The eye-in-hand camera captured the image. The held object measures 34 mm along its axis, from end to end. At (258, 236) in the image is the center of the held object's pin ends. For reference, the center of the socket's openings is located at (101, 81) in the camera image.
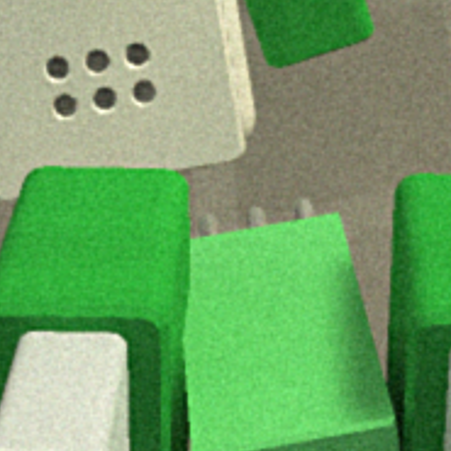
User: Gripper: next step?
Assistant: Swing the held object's back end 3° toward the camera, pivoting on its leading end. Shift the held object 11 mm left and 4 mm toward the camera. Then slide it straight in.

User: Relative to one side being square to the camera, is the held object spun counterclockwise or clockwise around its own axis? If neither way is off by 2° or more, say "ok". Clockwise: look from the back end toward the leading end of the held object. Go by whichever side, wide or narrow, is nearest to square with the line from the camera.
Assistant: ok

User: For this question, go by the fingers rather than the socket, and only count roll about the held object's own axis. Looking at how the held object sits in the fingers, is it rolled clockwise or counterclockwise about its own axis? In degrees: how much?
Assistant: Counterclockwise, 10°
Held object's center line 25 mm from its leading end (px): (289, 413)
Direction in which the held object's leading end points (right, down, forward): [-0.09, -0.36, 0.93]
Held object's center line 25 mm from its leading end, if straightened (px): (289, 391)
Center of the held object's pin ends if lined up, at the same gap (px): (98, 203)
